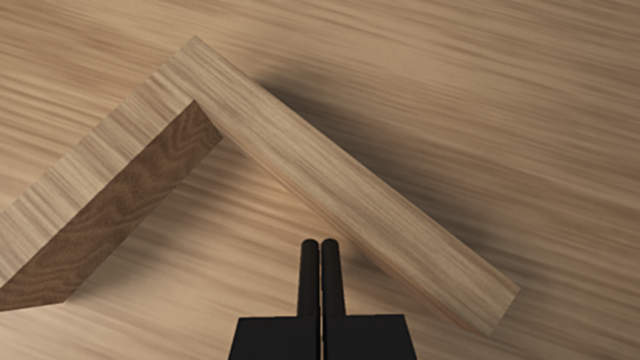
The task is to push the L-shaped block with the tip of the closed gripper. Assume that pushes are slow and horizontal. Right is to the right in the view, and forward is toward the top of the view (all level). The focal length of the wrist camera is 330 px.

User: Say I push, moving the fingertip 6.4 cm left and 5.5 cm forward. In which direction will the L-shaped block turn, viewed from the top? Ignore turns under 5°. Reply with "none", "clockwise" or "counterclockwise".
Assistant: none
